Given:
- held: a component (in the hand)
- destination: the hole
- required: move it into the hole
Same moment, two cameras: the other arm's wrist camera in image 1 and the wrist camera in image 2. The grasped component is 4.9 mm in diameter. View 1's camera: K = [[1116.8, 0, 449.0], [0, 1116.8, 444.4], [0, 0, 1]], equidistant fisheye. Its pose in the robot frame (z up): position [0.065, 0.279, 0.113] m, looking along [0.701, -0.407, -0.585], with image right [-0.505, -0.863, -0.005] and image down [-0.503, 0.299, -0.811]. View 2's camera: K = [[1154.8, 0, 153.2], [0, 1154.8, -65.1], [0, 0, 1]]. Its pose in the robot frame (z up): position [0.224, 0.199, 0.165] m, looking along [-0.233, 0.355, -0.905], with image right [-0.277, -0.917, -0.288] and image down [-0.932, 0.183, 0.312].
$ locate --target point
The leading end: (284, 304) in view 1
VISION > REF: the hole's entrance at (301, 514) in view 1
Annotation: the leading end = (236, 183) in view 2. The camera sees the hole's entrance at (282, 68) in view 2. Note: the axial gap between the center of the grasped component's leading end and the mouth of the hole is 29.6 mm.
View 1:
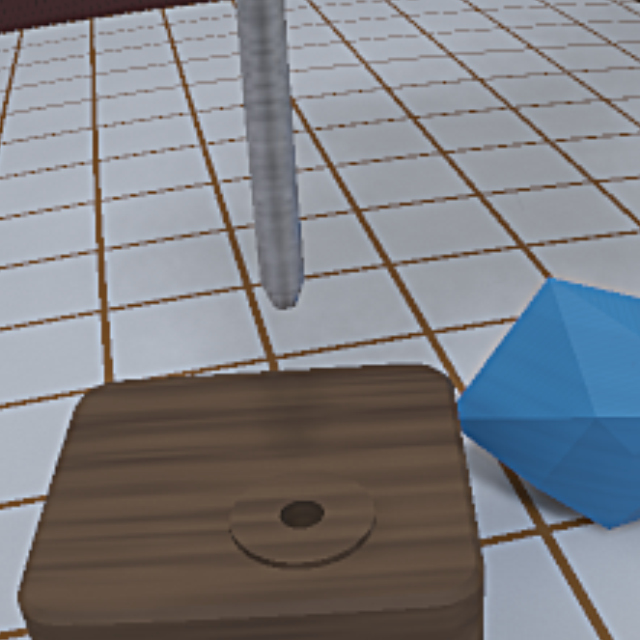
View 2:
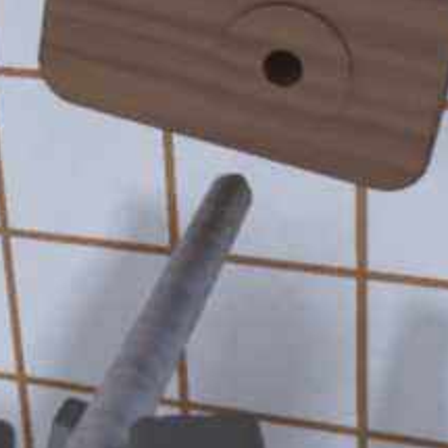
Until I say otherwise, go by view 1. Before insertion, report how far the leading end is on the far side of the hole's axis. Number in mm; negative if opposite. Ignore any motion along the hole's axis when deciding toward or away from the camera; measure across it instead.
-0.4
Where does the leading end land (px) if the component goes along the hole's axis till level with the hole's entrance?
(306, 515)
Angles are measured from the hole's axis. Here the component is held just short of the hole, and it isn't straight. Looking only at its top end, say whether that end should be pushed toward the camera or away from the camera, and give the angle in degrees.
Toward the camera, 5°
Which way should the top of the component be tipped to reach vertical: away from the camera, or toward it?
toward
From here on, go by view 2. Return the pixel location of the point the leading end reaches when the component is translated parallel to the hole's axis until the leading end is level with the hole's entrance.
(285, 71)
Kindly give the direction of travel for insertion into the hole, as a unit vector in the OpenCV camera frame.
[0.29, -0.31, 0.91]
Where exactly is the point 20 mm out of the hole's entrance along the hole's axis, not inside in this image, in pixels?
(251, 138)
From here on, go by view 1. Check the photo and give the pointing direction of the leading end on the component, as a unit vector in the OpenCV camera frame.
[0.02, 0.86, 0.51]
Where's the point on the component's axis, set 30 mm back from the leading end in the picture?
(262, 31)
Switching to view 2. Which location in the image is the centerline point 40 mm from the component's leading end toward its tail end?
(126, 401)
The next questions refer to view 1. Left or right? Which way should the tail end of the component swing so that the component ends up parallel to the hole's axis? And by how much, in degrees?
0°
